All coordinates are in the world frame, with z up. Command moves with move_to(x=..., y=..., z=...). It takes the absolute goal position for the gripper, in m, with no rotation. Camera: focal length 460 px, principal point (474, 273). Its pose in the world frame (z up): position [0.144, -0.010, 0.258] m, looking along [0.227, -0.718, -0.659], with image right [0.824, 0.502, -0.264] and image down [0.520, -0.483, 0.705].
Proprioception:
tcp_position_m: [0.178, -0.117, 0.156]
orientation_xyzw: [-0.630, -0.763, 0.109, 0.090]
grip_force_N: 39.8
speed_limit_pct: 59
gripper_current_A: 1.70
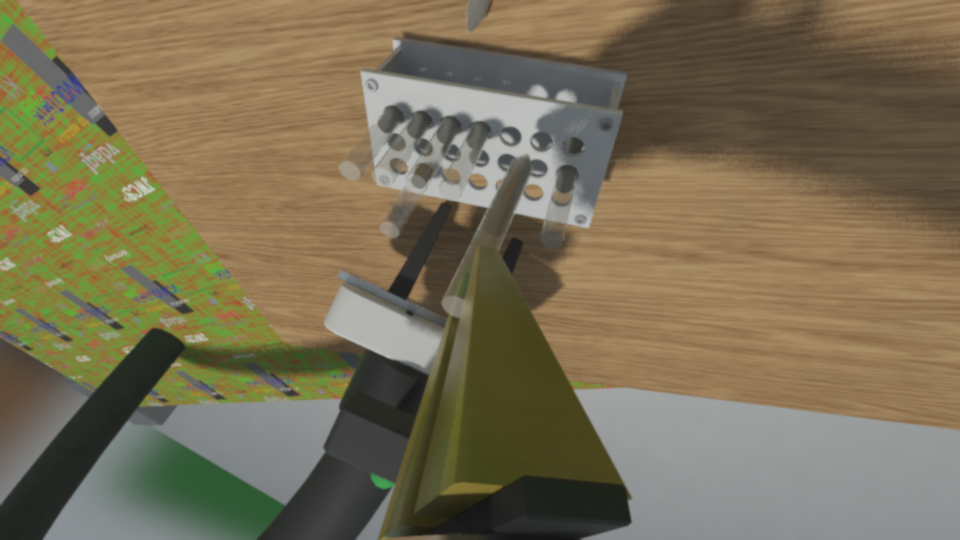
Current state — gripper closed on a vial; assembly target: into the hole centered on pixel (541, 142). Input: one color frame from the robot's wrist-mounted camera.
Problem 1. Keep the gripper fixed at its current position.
move_to(x=0.178, y=-0.117, z=0.156)
